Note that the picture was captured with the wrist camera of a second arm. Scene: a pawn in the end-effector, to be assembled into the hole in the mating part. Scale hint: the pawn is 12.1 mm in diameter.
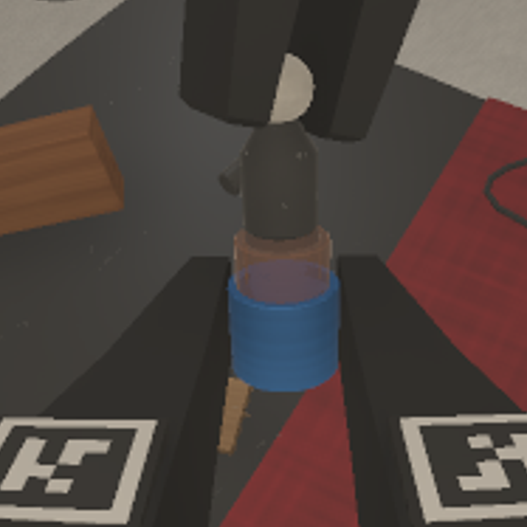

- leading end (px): [281, 227]
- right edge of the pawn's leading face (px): [315, 226]
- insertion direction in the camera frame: [0.02, 0.88, 0.47]
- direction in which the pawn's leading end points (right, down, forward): [0.02, 0.88, 0.47]
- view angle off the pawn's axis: 68°
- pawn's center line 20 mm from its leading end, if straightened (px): [277, 104]
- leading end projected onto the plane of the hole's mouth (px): [281, 236]

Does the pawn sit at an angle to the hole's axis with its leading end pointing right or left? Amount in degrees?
0°

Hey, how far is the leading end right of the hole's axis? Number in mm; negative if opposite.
-0.1

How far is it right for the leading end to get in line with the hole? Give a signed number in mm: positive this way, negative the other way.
0.1
